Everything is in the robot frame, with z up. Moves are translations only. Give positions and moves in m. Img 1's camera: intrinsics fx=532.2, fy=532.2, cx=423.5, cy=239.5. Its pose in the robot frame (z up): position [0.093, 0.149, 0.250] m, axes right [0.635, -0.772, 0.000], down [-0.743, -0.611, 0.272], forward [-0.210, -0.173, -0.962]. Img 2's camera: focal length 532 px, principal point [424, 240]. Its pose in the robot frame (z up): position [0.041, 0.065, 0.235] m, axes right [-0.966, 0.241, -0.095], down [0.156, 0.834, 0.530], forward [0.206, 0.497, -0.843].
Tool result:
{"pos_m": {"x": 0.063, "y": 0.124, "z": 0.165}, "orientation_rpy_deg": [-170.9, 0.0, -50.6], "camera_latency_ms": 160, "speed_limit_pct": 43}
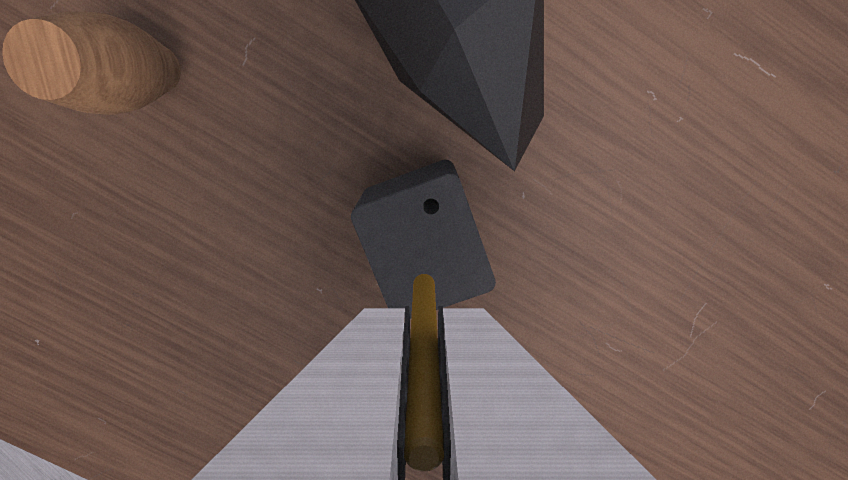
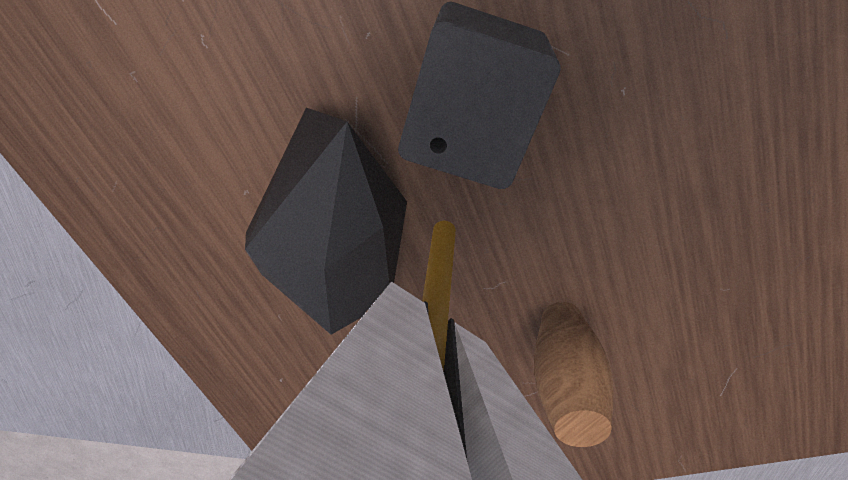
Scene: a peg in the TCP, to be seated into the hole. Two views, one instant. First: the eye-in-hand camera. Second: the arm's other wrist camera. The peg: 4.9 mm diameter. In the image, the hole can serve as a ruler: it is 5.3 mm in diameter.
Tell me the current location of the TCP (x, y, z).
{"x": 0.063, "y": 0.124, "z": 0.165}
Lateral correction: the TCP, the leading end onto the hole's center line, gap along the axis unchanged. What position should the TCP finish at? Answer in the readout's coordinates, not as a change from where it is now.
{"x": 0.069, "y": 0.126, "z": 0.165}
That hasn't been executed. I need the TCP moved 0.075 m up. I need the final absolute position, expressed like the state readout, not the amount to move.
{"x": 0.063, "y": 0.124, "z": 0.240}
